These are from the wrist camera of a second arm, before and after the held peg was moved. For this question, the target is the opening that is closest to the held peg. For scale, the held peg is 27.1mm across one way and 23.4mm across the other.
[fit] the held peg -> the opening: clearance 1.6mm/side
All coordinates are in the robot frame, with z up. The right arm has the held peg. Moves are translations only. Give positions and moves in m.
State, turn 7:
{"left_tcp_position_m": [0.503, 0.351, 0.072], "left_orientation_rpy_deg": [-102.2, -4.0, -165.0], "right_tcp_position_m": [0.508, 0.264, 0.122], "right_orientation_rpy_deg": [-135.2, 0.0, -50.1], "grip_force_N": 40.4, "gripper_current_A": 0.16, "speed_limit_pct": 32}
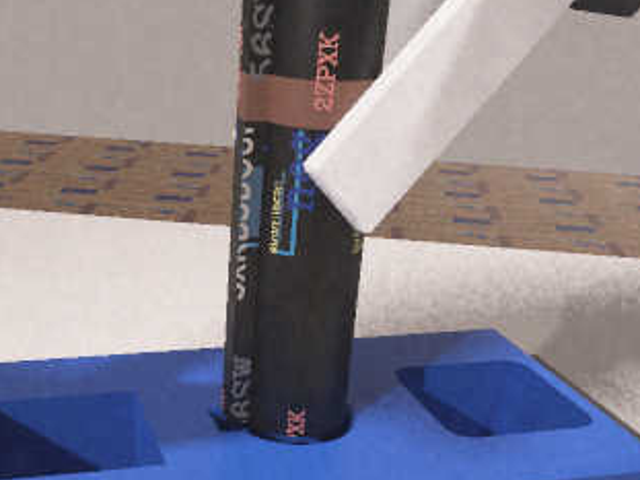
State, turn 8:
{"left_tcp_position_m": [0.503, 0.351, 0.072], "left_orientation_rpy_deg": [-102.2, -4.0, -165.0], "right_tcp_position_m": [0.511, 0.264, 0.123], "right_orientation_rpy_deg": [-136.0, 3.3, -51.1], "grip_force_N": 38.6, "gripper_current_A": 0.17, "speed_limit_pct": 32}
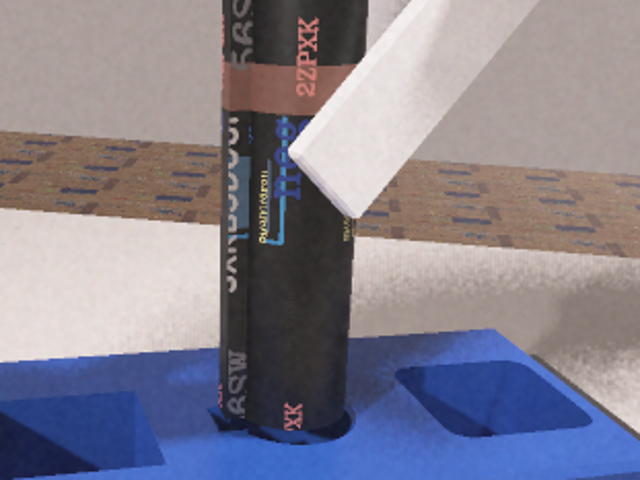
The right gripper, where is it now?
[0.511, 0.264, 0.123]

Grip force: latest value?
38.6 N

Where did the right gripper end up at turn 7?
[0.508, 0.264, 0.122]

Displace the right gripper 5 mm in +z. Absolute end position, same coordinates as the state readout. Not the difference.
[0.511, 0.264, 0.128]
